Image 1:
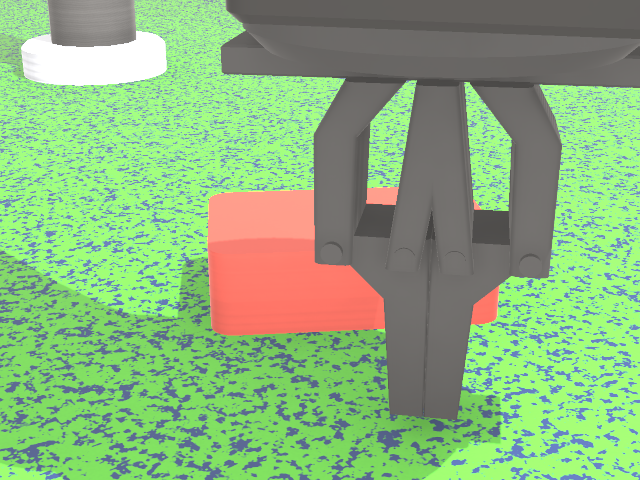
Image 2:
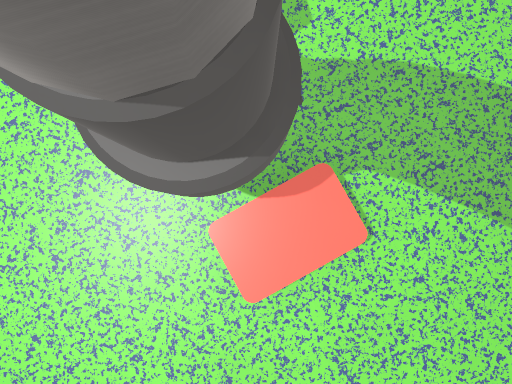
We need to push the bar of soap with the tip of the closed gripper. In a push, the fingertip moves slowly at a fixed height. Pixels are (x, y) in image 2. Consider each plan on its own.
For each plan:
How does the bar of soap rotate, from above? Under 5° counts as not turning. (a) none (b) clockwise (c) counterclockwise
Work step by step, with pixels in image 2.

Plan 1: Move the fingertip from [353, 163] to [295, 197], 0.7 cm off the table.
Center of mass: [286, 231]
Looking along the push, its line passes 1.5 cm right of the center of mass.
Pushing on the right turns it counterclockwise.
Answer: c

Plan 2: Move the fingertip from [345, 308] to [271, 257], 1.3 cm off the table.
Center of mass: [286, 231]
Looking along the push, its line passes 1.8 cm left of the center of mass.
Pushing on the left turns it clockwise.
Answer: b

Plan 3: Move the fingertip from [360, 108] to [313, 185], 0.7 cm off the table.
Center of mass: [286, 231]
The line of the push goes through the center of mass.
That leaves almost no lever to turn it.
Answer: a
